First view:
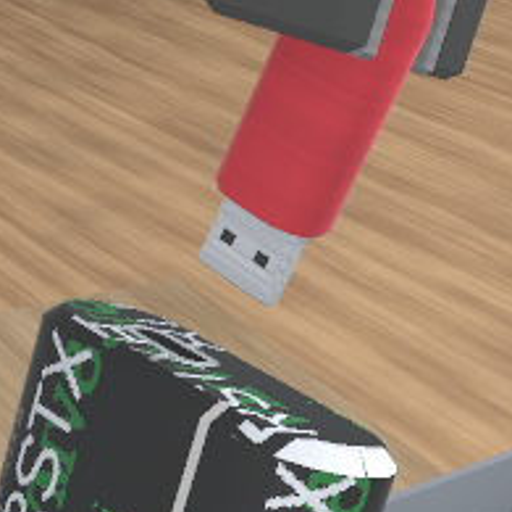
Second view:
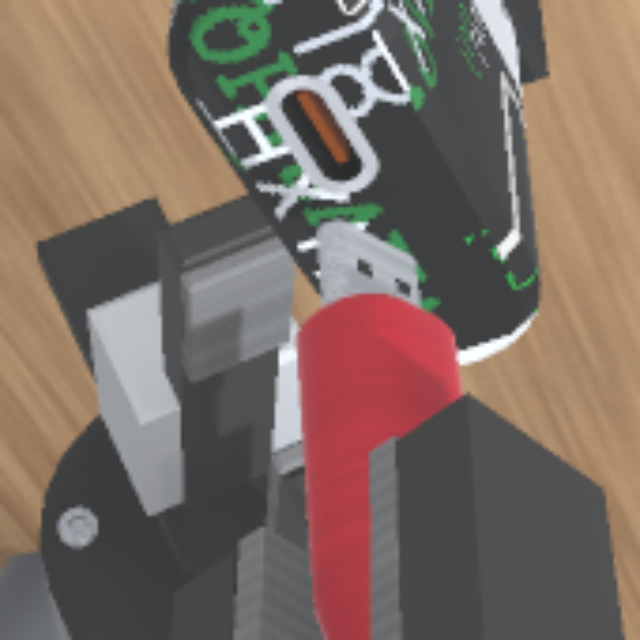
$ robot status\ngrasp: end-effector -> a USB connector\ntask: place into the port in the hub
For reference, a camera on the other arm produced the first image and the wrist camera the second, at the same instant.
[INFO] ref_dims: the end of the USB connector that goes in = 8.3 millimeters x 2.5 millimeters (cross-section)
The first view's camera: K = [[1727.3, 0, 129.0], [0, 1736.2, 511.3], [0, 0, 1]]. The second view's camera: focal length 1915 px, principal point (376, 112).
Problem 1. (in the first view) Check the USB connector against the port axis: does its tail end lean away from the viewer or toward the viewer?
Toward
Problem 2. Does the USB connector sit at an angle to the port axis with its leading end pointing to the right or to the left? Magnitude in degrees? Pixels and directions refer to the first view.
8° left
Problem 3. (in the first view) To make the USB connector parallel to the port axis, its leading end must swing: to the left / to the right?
Right
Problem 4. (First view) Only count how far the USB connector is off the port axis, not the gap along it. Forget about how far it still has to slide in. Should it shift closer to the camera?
No
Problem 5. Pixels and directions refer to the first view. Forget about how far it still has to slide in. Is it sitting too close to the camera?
Yes
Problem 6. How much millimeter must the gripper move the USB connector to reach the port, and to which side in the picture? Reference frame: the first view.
3.8 mm to the left
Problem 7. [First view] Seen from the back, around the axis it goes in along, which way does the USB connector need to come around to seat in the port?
Clockwise
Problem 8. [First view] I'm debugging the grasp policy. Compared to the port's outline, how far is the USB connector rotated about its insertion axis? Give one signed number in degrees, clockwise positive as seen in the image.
-20°
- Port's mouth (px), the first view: (170, 345)
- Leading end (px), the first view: (236, 281)
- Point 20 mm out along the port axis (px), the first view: (236, 118)
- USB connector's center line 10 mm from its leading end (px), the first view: (285, 175)
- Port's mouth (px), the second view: (322, 135)
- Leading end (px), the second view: (366, 245)
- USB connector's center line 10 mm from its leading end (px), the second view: (379, 374)
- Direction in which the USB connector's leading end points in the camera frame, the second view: [-0.08, -0.77, 0.63]
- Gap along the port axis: 0.73 cm
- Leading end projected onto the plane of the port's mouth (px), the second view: (366, 173)
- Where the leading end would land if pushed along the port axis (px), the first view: (211, 363)
